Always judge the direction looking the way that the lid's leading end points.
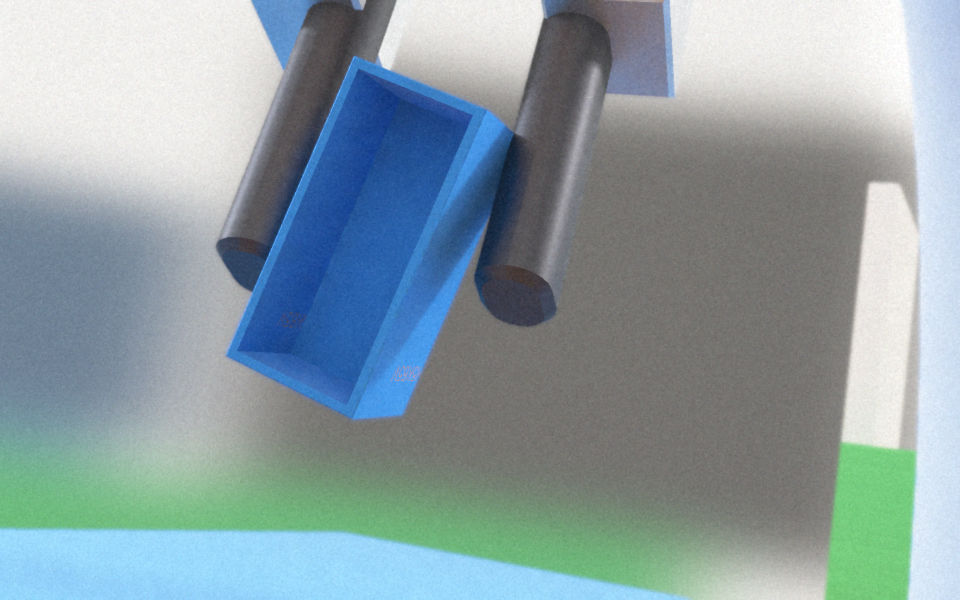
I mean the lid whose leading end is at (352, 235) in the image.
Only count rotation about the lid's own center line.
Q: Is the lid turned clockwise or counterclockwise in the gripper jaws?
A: Counterclockwise

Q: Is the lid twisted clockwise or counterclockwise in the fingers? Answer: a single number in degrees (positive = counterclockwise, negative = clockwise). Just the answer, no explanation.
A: 17
